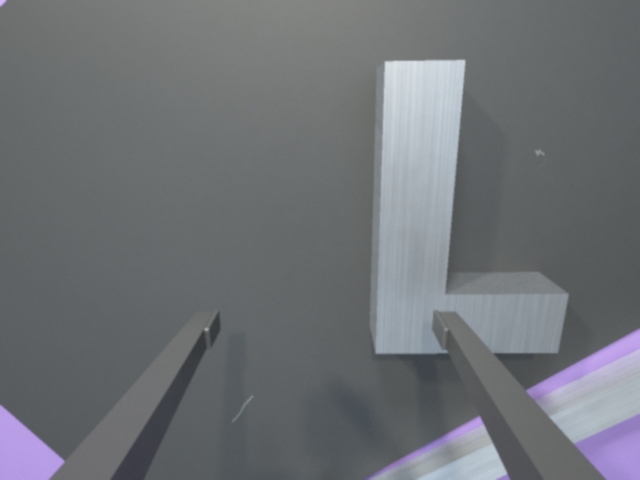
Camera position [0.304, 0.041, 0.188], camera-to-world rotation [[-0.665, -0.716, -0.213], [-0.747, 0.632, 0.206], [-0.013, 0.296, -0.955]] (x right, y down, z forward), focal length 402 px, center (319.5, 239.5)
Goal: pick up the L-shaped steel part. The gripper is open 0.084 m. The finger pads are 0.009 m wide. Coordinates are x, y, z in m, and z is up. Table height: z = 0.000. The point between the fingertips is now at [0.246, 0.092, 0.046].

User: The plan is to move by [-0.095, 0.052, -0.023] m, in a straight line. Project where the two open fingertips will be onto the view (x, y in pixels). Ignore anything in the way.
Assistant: [291, 477] and [450, 478]

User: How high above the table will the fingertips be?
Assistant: 0.023 m

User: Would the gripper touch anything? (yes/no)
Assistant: no

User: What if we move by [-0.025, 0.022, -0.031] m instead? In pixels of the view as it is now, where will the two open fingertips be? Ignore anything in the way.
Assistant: [241, 348] and [411, 348]

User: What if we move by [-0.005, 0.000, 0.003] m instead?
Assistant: [227, 331] and [441, 331]

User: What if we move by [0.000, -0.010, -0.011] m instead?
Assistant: [242, 293] and [444, 293]
